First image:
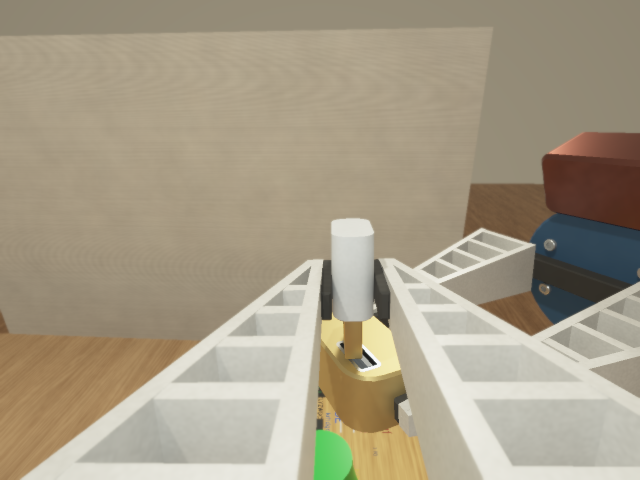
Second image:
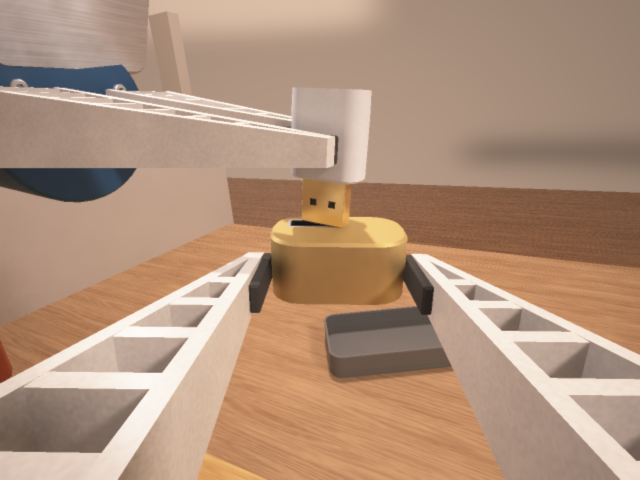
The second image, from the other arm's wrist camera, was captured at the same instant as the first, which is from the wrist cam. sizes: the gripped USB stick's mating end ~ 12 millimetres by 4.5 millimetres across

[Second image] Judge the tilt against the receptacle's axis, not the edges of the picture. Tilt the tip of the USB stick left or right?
Right
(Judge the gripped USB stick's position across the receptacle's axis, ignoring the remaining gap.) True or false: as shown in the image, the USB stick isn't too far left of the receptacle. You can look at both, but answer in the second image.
True
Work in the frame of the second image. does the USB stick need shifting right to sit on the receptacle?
no
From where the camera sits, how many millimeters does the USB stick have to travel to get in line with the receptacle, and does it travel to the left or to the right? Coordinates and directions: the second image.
3 mm, to the left
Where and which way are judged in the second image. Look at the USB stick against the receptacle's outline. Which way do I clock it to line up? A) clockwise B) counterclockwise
B
